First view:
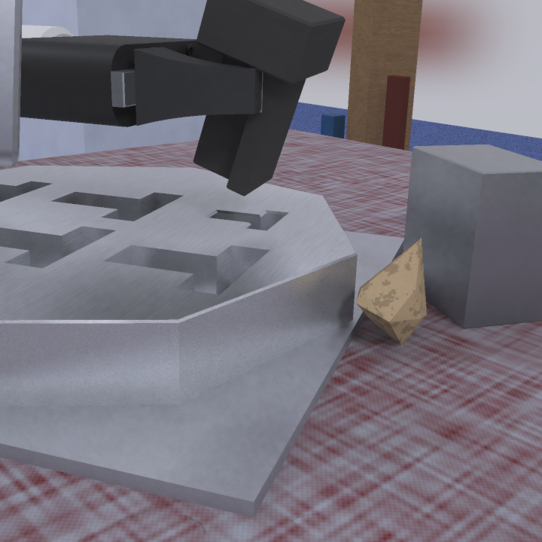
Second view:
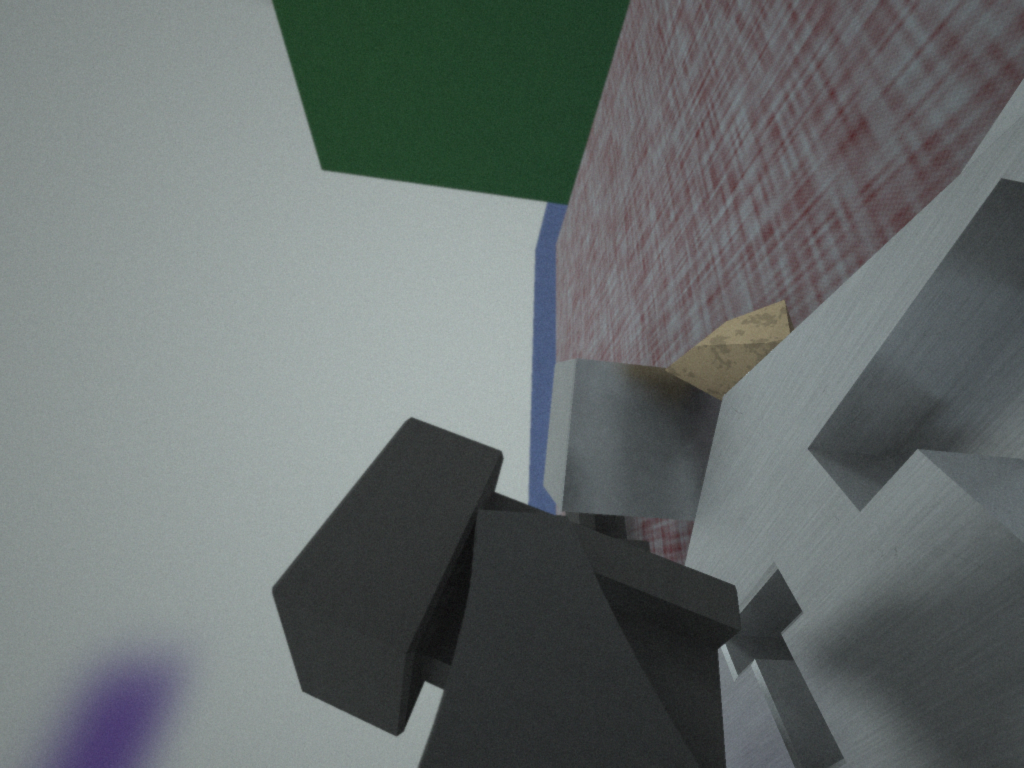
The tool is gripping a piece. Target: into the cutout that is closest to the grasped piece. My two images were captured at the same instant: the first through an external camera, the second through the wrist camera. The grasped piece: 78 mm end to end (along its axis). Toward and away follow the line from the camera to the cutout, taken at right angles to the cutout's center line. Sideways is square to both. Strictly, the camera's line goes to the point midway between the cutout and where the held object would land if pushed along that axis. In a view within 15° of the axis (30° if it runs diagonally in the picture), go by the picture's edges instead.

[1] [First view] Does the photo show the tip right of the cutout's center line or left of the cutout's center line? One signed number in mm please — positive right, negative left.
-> -7.3
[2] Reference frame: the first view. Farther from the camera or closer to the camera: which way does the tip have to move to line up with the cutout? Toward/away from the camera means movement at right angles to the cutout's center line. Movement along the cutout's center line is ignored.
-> Farther
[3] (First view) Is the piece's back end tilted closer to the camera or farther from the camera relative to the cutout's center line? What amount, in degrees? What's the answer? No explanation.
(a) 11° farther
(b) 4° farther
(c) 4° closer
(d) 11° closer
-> d
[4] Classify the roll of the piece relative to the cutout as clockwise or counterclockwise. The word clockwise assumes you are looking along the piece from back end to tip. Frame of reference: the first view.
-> Clockwise
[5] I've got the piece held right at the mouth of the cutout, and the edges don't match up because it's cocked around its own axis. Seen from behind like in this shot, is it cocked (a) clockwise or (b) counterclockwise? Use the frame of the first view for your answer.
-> a
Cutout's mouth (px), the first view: (243, 217)
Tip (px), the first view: (228, 174)
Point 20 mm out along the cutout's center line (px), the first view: (244, 174)
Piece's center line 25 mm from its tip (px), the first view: (244, 122)
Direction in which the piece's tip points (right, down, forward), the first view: [-0.30, 0.83, 0.47]
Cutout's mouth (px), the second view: (777, 675)
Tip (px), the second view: (707, 696)
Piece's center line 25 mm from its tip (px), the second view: (585, 645)
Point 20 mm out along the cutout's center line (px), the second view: (689, 672)
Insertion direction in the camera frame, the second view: [0.99, 0.10, 0.10]
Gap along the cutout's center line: 20.5 mm
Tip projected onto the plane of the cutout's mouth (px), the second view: (803, 699)
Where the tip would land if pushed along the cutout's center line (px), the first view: (228, 218)
